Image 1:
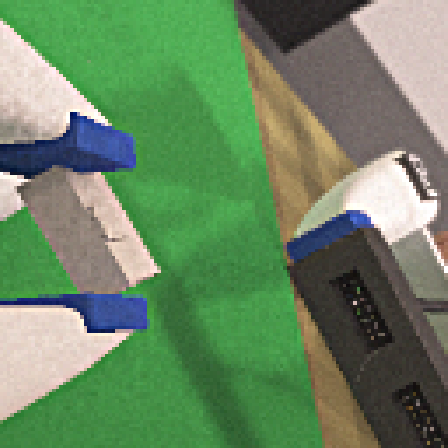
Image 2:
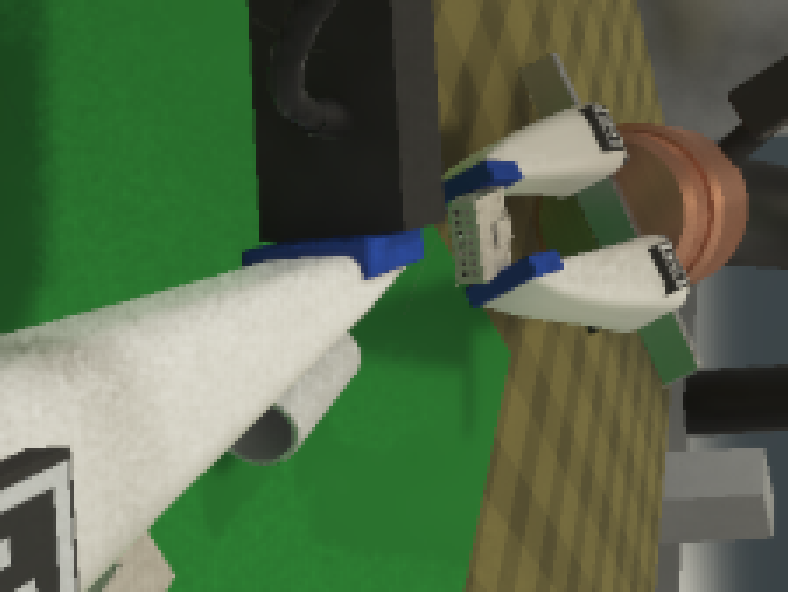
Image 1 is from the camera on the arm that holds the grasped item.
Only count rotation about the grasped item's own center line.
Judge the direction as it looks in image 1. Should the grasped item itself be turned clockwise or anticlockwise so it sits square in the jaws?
Clockwise
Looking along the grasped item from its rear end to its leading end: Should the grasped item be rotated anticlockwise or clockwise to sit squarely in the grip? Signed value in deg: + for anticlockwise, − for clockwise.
-23
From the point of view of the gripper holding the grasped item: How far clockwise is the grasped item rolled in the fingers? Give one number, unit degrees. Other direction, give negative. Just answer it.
-23
